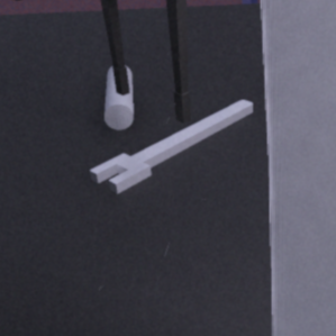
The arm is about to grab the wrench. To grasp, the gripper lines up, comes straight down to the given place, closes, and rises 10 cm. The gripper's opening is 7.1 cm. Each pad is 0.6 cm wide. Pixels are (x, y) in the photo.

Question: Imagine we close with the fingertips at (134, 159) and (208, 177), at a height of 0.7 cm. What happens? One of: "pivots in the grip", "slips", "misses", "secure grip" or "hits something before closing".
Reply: hits something before closing
